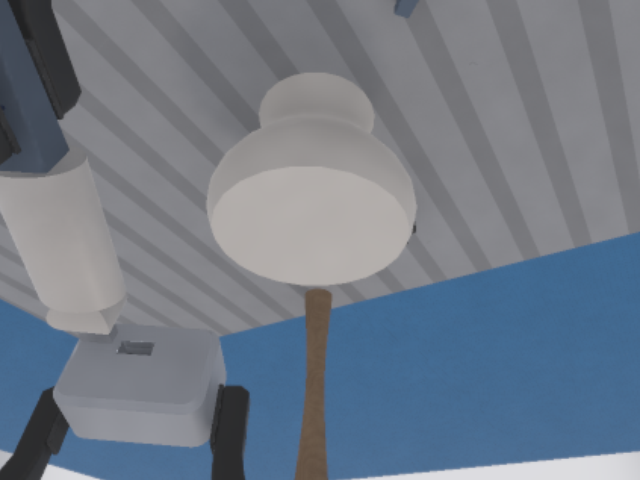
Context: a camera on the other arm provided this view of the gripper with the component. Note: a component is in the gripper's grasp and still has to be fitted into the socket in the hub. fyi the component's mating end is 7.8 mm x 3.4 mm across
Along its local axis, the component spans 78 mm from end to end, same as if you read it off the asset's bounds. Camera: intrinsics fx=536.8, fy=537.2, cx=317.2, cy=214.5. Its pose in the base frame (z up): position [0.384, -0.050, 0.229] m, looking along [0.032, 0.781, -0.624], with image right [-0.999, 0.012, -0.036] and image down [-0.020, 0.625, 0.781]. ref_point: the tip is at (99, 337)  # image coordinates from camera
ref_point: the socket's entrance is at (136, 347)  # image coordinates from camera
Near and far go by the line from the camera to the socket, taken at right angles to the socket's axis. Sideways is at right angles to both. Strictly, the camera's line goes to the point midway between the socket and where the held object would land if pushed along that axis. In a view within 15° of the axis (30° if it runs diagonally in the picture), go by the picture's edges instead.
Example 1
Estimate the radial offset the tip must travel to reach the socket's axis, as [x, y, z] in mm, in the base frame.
[-9.1, -0.4, 1.9]

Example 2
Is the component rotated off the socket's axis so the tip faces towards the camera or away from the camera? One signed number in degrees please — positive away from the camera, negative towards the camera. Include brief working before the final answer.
If it were straight, the component would be seen about 42° from end-on
It's seen about 44° from end-on
Its tail end leans 44 - 42 = 2° away from the camera, so its tip points towards the camera
Answer: -2

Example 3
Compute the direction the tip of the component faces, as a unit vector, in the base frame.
[0.00, 0.97, 0.24]

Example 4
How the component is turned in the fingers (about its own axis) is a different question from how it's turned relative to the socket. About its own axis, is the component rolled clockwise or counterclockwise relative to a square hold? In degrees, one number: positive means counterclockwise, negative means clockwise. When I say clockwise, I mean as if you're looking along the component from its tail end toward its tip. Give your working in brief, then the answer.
Across its tip, its midline runs from (84, 335) to (115, 338)
Square in the fingers, that would run from (86, 332) to (113, 341)
So it's rolled about 13° counterclockwise
Answer: 13

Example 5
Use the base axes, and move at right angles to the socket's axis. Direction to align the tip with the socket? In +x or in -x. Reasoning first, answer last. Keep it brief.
Move right ≈ 6.5 mm, along [-0.83, 0.11, -0.55]
Move away from the camera ≈ -6.6 mm, along [0.56, 0.16, -0.81]
x: 6.5 × -0.83 + -6.6 × 0.56 = -9.1 mm
Answer: -x

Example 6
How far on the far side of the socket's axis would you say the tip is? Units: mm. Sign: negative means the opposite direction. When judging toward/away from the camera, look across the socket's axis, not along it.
6.6

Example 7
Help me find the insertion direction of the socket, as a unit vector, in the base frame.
[0.00, 0.98, 0.19]

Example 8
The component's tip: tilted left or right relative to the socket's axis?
Left

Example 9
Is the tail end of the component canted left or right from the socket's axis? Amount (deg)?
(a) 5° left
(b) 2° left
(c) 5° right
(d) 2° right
d

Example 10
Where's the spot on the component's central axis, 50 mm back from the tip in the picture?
(32, 156)

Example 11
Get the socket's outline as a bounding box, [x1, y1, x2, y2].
[116, 340, 154, 355]

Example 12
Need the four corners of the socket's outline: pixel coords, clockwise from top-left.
(122, 340), (154, 342), (150, 355), (116, 352)

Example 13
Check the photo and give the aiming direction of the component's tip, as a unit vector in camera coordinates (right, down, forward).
[0.00, 0.80, 0.61]

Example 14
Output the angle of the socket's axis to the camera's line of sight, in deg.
40°

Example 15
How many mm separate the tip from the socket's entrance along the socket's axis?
1.0 mm

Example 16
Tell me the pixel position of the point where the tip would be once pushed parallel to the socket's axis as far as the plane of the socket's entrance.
(101, 339)

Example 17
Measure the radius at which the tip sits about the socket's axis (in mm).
9.3 mm
